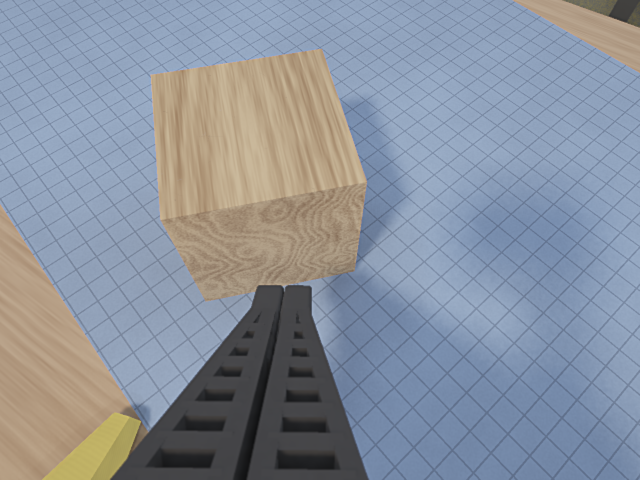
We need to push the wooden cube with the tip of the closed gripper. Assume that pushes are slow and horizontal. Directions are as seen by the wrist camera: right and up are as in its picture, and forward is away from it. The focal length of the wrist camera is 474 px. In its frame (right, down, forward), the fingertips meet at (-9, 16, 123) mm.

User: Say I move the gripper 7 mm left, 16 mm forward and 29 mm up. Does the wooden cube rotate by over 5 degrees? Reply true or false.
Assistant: false

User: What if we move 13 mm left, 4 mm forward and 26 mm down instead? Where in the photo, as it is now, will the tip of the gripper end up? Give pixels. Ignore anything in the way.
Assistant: (235, 395)

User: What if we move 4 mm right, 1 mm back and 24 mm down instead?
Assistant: (298, 394)
